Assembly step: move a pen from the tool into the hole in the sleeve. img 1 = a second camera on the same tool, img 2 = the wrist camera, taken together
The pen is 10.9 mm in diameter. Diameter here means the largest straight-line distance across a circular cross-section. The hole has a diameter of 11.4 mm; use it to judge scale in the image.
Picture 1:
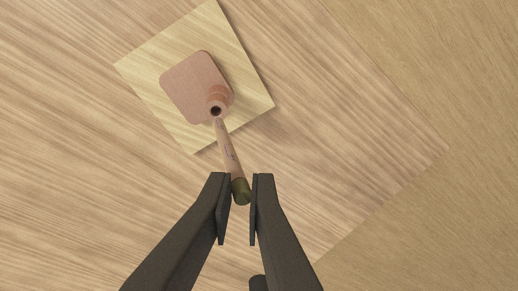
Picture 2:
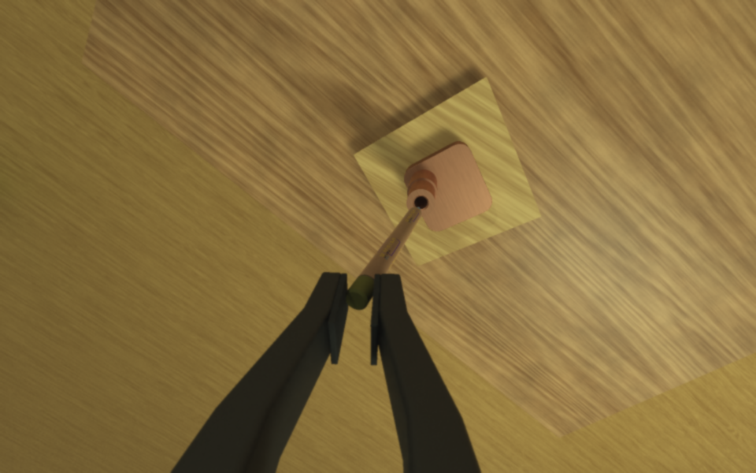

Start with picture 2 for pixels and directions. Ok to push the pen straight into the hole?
Not yet. Swing the pen's back end 9° right, pivoting on its leading end. Shift the pen 0.8 mm right and 0.9 mm away from the camera. Then slide it straight in.
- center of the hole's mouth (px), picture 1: (215, 111)
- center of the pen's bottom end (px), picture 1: (216, 116)
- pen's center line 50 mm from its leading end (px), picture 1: (222, 136)
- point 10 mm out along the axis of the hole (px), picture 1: (215, 114)
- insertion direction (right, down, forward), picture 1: [-0.11, -0.44, 0.89]
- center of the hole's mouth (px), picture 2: (420, 203)
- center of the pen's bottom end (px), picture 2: (419, 207)
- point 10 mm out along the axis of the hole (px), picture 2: (420, 206)
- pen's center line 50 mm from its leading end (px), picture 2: (403, 230)
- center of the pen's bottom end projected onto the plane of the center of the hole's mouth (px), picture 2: (419, 202)
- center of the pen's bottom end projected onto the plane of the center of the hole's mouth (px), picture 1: (216, 112)
